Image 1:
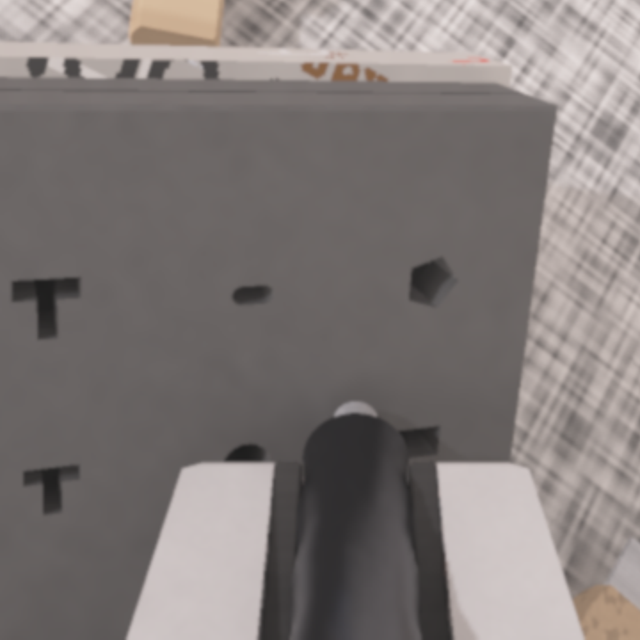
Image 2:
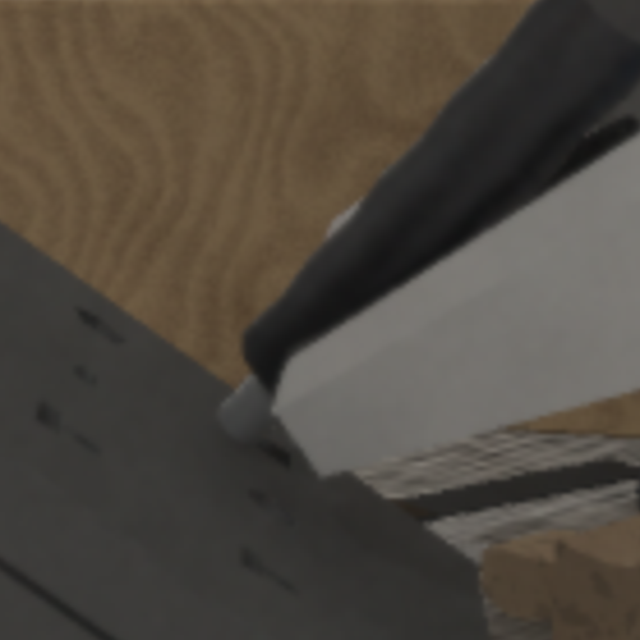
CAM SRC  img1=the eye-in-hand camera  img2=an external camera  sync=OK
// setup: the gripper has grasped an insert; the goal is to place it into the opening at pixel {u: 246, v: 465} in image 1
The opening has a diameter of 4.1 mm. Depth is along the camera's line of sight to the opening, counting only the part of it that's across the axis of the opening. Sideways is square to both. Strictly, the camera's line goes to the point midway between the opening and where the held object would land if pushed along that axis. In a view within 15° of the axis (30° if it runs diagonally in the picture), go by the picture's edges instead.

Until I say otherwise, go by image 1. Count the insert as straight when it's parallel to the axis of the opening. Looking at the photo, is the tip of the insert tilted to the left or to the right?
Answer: To the right.
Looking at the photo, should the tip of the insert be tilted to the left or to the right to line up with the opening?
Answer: To the left.
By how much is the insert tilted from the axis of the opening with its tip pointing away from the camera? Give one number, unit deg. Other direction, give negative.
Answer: 9
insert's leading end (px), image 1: [355, 419]
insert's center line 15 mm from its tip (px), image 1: [355, 526]
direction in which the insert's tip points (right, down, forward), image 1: [0.00, -0.31, 0.95]
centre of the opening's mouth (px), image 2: [271, 507]
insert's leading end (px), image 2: [239, 425]
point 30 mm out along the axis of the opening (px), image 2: [548, 158]
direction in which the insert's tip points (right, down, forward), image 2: [-0.50, 0.58, 0.65]
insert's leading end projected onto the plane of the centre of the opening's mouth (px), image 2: [227, 441]
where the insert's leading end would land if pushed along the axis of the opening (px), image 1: [350, 412]
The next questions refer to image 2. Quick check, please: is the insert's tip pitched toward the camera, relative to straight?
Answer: No
